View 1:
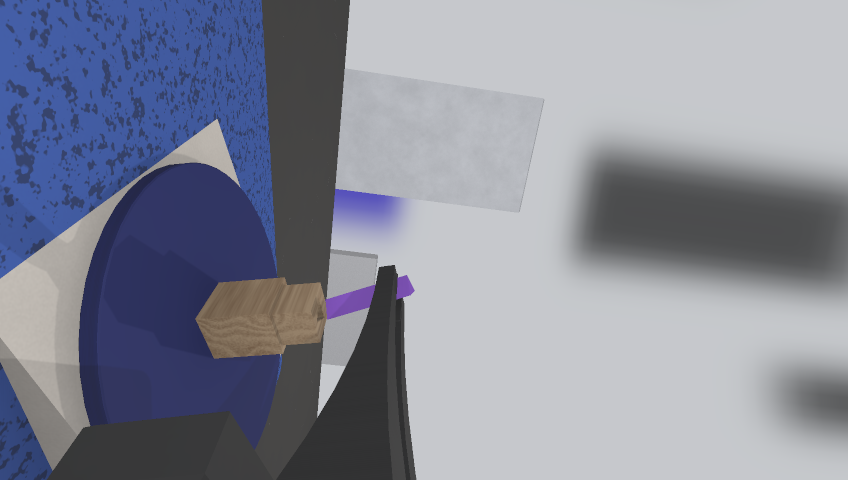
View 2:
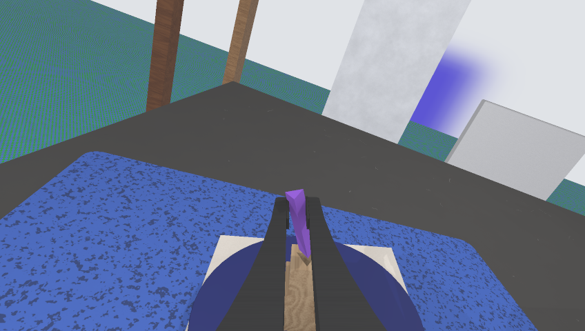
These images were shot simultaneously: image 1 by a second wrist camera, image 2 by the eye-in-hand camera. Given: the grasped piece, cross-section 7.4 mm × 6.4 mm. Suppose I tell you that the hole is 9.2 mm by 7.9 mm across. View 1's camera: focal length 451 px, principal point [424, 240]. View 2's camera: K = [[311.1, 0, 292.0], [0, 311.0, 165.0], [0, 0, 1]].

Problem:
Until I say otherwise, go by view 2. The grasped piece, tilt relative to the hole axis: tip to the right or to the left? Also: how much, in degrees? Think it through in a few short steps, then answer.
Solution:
Tip at [307, 251]
30 mm back along its center line: [294, 194]
If it were straight, that would be at [314, 193]
The difference has a component of 19.6 px to the left
At about 2.54 px/mm, that's 19.6 / 2.54 = 7.7 mm
Its rear end leans asin(7.7 / 30) = 15° that way, so its tip points to the right
So: 15° right

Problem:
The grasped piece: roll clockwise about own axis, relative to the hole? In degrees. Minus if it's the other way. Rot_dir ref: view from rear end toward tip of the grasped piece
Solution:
-2

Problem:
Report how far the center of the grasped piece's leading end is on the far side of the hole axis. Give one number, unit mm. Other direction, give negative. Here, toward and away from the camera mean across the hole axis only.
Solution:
0.0

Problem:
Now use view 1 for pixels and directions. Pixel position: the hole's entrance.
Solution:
[320, 311]

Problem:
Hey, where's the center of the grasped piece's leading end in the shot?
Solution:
[329, 311]

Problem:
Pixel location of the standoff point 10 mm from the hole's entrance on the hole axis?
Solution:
[348, 309]

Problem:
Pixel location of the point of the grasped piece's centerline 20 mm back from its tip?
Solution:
[382, 295]

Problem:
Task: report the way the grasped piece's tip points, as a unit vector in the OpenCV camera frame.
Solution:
[-0.94, 0.30, 0.19]

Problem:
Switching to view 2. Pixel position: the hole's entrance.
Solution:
[306, 257]

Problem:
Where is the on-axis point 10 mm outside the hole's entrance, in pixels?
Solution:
[308, 239]

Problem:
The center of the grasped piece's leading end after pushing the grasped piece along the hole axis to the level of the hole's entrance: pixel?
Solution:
[306, 257]

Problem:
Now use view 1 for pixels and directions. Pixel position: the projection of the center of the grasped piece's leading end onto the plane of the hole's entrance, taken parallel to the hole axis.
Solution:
[320, 311]
